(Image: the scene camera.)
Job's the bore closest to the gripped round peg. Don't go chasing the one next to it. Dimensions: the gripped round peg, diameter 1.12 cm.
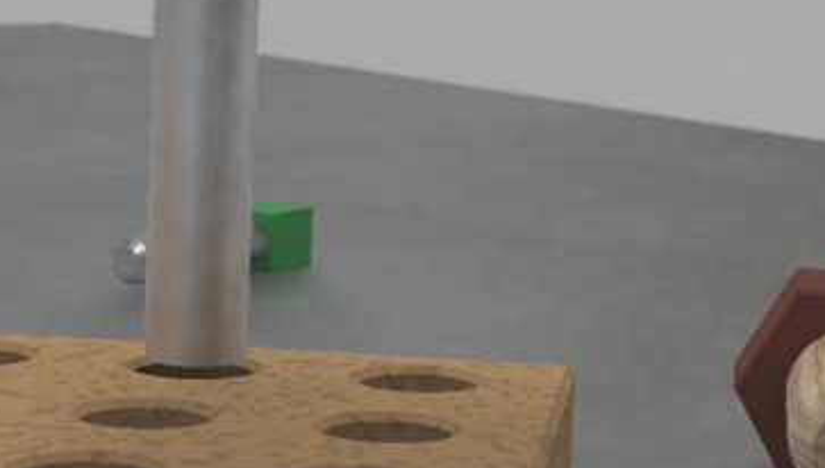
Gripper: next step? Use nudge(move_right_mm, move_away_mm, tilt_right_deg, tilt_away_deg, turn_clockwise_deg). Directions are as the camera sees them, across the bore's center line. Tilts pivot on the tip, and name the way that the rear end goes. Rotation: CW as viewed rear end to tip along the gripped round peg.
nudge(0.0, 0.0, 0, 0, 0)
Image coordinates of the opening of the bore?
[194, 365]
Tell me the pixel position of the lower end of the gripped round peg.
[195, 356]
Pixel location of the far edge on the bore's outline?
[194, 353]
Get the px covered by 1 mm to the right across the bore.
9.2
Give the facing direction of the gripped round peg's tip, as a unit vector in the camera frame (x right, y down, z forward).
[-0.06, 0.99, 0.13]
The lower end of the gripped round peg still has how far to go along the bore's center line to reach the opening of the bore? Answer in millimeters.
1.0 mm
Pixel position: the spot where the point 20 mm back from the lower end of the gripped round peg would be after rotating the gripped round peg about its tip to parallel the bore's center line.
[200, 177]
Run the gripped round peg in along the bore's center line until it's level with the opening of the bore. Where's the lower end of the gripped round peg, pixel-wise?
[194, 365]
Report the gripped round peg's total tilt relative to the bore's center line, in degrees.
0
